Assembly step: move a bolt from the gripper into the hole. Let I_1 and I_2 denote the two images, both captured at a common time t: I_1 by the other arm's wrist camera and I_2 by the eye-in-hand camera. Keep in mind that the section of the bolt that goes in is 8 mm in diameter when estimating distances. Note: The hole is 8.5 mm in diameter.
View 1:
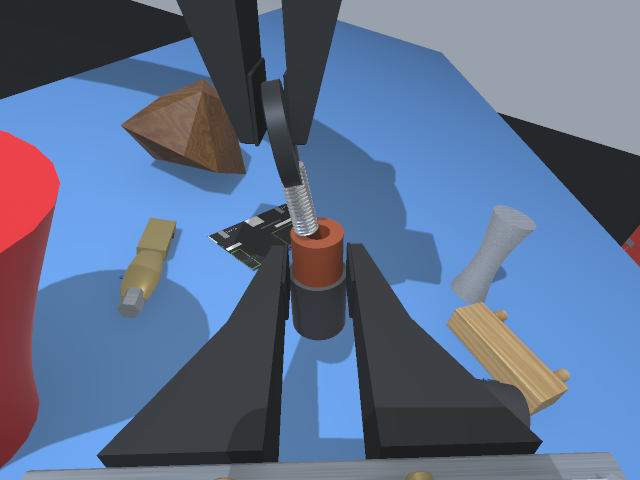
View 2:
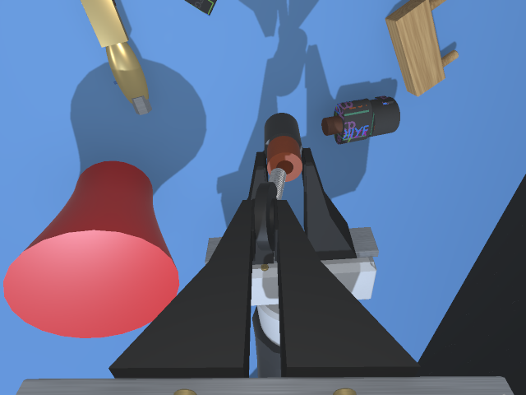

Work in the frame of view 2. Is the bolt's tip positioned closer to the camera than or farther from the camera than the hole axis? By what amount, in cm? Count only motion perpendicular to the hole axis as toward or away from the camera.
farther, 0.2 cm

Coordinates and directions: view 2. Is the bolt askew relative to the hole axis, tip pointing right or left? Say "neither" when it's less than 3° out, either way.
right

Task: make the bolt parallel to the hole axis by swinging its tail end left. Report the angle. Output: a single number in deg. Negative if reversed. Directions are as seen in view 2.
-10

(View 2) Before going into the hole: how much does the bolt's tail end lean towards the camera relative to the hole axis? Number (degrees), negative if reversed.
1

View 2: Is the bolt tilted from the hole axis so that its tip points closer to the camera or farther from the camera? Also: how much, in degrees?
farther, 1°
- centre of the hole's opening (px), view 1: (317, 232)
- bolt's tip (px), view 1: (306, 229)
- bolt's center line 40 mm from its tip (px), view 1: (275, 105)
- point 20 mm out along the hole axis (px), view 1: (315, 177)
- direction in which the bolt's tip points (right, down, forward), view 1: [0.18, 0.81, 0.56]
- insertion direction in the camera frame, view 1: [0.01, 0.81, 0.59]
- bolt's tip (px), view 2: (278, 174)
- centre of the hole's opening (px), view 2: (284, 167)
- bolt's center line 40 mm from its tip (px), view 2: (264, 230)
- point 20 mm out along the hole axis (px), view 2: (287, 192)
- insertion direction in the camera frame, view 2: [-0.01, -0.61, 0.79]
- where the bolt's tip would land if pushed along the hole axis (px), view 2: (278, 171)
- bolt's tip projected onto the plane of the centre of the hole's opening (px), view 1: (306, 235)

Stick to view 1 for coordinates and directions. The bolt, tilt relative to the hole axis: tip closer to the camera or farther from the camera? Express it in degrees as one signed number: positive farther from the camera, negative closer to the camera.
-1

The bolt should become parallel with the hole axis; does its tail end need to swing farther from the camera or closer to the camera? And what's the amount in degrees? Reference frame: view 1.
closer, 1°
